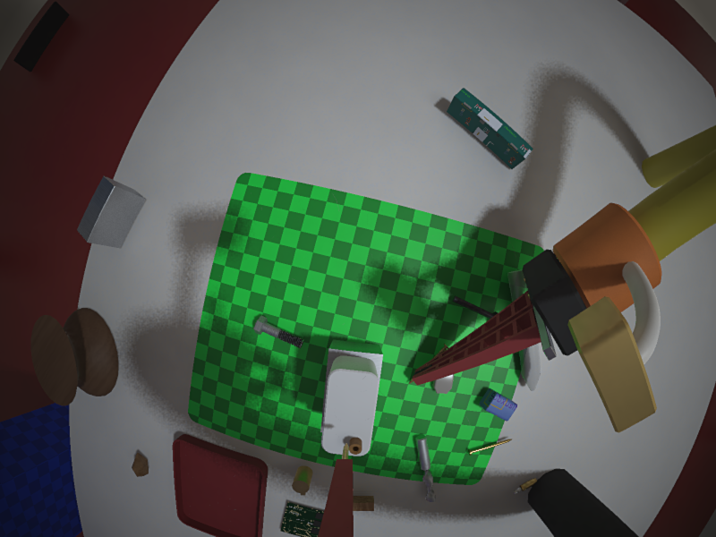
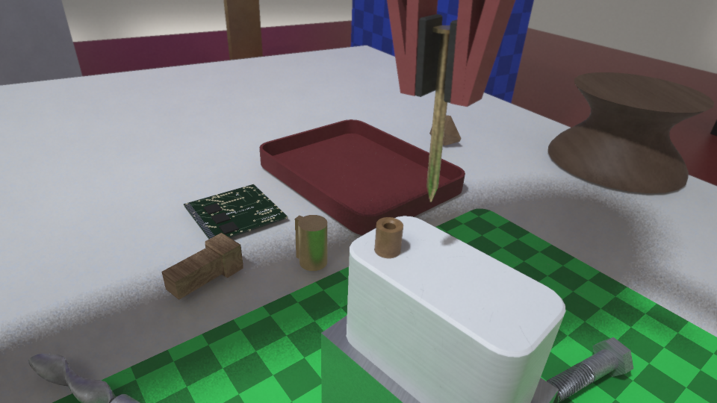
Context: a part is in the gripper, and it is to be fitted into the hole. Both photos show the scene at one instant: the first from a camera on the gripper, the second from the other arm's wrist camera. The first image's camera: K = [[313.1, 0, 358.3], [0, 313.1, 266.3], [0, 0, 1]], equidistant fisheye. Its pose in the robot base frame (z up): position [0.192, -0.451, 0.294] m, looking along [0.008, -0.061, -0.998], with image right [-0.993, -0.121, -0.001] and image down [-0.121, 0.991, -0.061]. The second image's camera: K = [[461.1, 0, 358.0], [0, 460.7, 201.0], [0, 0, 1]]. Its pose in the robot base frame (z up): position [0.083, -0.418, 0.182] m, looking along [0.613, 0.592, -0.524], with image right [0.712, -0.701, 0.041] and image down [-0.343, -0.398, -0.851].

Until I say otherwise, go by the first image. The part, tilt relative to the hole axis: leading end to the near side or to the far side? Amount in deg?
Near side, 3°
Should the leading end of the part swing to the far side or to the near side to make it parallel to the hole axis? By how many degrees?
Far side, 3°
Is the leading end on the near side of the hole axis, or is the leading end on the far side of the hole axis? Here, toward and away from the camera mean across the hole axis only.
Near side
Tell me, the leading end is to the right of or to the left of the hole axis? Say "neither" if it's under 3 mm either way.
Left
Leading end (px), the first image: (346, 443)
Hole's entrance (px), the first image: (355, 449)
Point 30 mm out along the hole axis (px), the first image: (355, 472)
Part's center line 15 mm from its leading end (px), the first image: (345, 455)
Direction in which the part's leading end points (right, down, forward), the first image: [0.03, 0.01, 1.00]
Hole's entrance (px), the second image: (389, 224)
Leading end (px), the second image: (430, 201)
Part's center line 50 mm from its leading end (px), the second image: (448, 33)
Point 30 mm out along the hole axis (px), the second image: (397, 141)
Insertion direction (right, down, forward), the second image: [-0.04, 0.85, 0.52]
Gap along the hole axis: 1.09 cm
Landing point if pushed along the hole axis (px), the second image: (426, 230)
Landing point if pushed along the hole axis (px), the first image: (347, 436)
